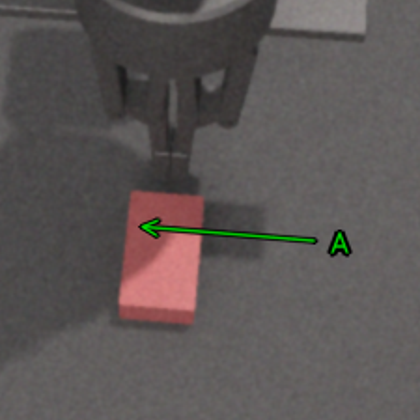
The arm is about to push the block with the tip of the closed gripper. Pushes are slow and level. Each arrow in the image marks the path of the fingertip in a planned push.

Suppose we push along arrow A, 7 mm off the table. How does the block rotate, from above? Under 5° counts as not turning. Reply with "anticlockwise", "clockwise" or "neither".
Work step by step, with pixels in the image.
The push goes from [314, 240] to [142, 226].
In the image, it goes mostly left.
The center of mass is at [162, 257].
The push's line passes above the center of mass.
Pushing left, above the center of mass, turns it counterclockwise.
Answer: anticlockwise
